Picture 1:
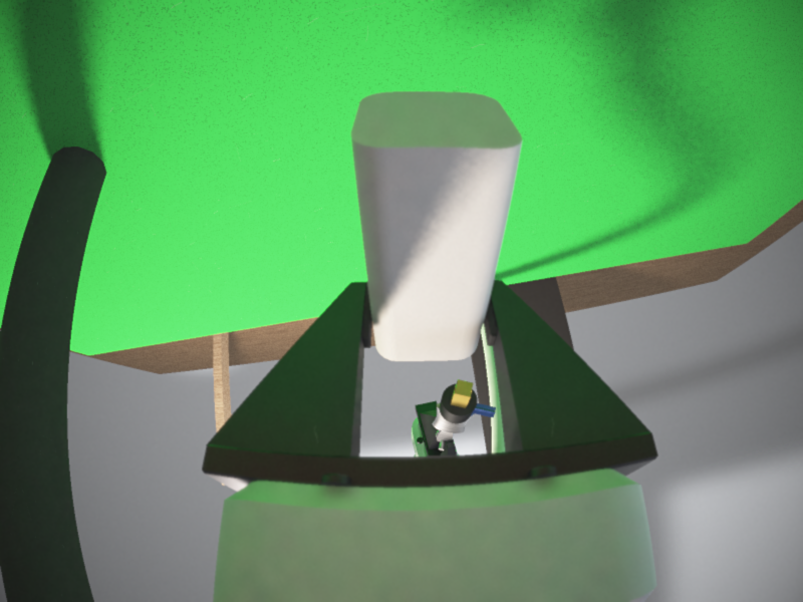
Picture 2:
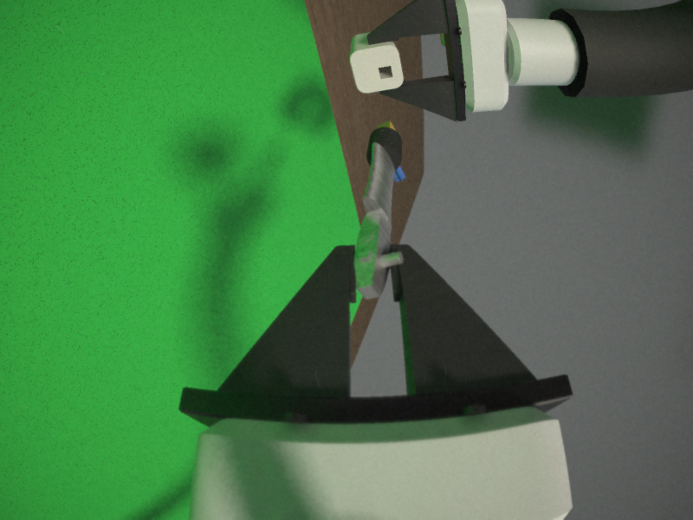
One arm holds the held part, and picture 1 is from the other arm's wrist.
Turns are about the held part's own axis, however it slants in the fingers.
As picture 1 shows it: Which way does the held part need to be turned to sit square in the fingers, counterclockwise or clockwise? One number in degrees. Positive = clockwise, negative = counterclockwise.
-28
